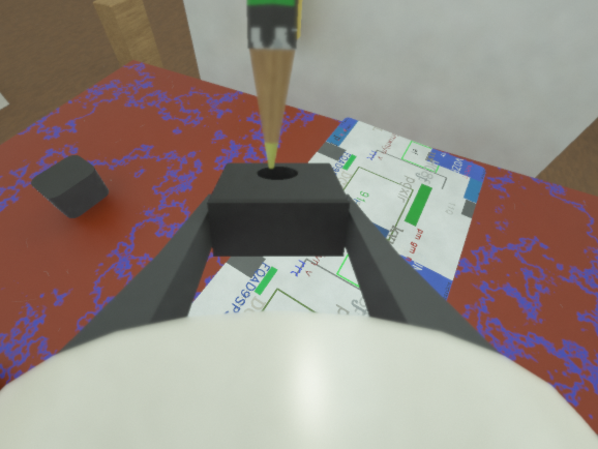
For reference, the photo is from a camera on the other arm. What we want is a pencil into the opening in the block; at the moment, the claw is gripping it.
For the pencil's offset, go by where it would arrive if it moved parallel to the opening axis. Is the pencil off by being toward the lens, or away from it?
Toward the lens, 52.8 mm.
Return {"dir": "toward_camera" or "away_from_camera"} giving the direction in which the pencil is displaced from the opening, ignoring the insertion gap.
{"dir": "toward_camera"}
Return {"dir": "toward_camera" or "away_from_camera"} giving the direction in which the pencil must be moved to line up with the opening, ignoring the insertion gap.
{"dir": "away_from_camera"}
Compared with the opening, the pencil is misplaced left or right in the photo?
Left
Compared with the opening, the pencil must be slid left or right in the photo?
Right
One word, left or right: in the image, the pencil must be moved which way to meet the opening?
right
